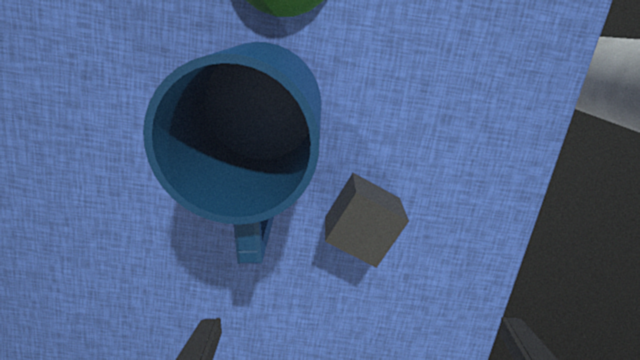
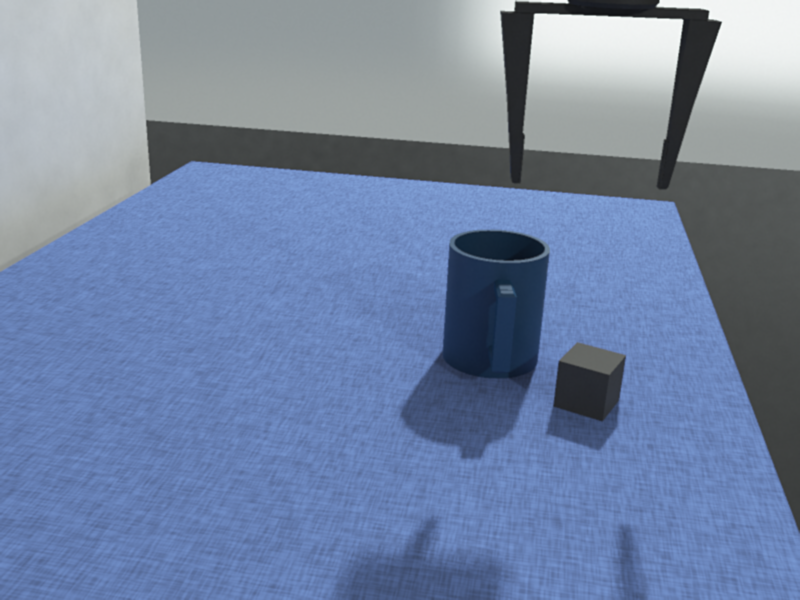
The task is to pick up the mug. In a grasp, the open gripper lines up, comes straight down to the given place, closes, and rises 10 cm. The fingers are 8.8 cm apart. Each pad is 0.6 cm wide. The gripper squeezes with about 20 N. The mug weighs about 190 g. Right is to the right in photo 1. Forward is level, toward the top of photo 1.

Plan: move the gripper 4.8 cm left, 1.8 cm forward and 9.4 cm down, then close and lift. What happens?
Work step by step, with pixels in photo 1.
Open fingertips: (164, 173) and (339, 172)
Their height above the table: 5.2 cm
Way in: clear.
The fingers overlap it by 3.7 cm from their tips.
Width at the pads: 4.9 cm
Once gripped, the pads press on it head-on.
Weight: about 190 g
Center of mass: (251, 130), 1.9 cm horizontally from the middle of where it's gripped
The pads can hold that.
Answer: It's held firmly, and lifts cleanly.
